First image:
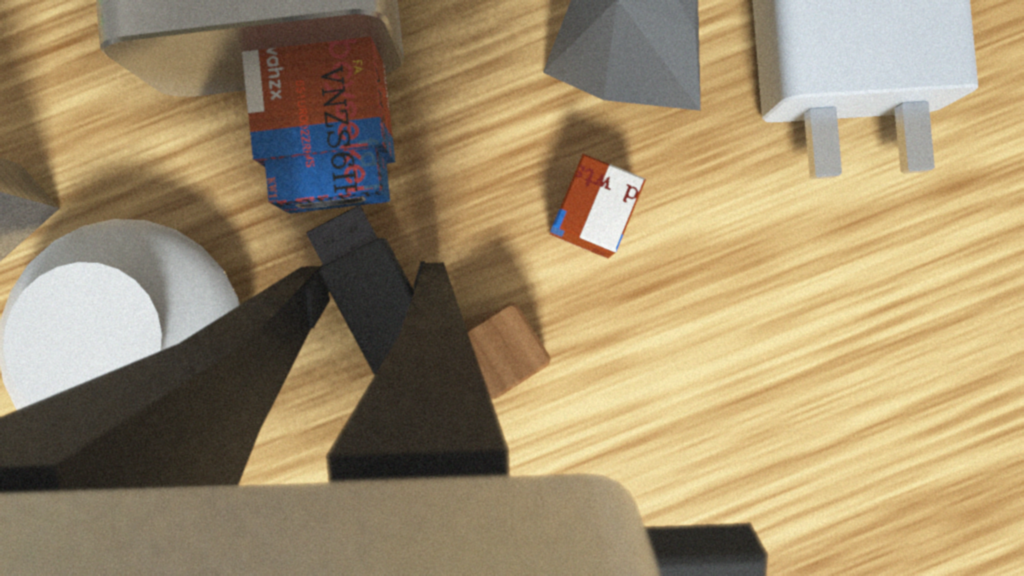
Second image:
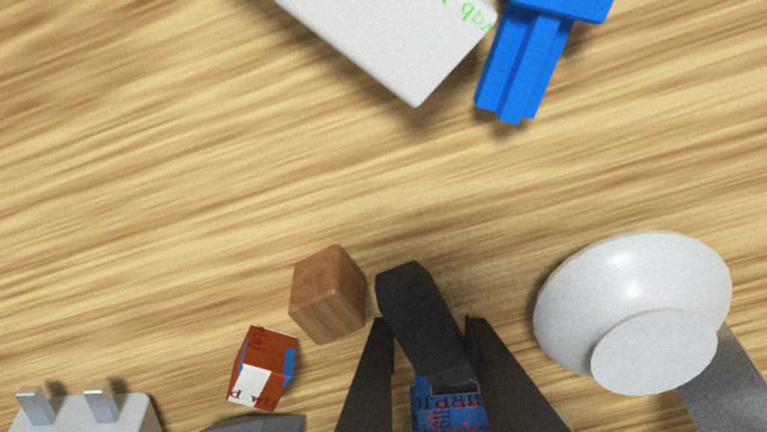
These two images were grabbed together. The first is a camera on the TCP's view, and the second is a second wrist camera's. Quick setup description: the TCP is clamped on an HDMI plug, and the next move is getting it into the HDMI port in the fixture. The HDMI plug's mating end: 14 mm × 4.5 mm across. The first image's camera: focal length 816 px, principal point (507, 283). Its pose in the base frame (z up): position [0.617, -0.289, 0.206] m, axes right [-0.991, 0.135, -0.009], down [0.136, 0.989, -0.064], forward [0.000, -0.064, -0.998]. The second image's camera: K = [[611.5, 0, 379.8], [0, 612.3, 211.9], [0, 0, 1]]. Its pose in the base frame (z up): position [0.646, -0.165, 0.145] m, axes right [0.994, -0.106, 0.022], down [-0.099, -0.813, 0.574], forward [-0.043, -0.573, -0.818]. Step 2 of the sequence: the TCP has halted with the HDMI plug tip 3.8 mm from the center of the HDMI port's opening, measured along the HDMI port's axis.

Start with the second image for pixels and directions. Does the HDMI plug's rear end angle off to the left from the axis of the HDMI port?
Yes

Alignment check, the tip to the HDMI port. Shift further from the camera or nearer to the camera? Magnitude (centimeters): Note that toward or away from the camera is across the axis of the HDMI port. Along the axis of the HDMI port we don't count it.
0.00 cm

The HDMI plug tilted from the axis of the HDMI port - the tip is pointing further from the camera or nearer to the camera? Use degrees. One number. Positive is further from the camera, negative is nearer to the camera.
-5.9
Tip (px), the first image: (334, 218)
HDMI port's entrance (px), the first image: (332, 202)
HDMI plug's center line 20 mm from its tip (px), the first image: (374, 294)
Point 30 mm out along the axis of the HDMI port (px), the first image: (345, 330)
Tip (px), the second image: (454, 379)
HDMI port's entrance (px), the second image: (454, 387)
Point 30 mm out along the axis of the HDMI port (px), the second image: (452, 320)
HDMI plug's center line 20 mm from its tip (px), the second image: (428, 334)
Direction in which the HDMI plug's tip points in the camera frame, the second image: [0.43, 0.80, 0.41]
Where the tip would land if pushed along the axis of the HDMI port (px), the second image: (454, 387)
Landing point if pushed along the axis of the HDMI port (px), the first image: (332, 202)
